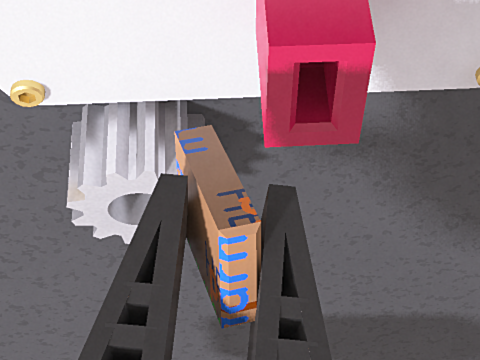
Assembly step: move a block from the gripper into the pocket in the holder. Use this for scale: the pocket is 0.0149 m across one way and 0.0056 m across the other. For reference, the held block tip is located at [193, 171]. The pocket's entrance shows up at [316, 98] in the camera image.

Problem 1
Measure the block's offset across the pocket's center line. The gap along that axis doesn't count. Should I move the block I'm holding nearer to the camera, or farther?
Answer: I should move it farther.
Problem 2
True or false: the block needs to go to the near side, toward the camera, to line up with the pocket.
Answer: False
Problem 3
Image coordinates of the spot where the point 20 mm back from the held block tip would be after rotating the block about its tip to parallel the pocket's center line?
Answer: [197, 313]
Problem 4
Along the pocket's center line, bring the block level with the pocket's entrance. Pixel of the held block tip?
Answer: [191, 79]
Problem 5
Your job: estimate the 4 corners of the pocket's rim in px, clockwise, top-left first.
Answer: [300, 66], [339, 65], [331, 127], [295, 128]
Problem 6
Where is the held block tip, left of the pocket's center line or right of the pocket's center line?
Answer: Left
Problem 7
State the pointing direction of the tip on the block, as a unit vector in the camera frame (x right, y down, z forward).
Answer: [-0.32, -0.47, 0.82]
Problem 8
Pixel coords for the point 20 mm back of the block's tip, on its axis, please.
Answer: [236, 266]
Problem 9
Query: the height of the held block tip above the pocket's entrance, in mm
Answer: 15.3 mm
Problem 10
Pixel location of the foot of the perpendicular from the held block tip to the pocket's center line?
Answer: [328, 187]
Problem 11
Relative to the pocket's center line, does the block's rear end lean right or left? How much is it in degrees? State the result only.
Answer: Right, 15°
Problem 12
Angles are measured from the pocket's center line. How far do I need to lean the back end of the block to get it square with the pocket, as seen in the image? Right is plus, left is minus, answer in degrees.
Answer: -15°
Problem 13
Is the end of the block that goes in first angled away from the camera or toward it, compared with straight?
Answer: away
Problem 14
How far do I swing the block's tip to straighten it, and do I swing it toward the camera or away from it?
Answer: 22°, toward the camera
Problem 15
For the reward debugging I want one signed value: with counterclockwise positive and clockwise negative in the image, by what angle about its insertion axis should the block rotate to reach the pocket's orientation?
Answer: 3°
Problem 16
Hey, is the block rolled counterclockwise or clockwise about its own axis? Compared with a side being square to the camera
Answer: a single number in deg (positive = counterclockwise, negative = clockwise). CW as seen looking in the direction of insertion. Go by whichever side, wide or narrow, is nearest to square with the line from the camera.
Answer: -17
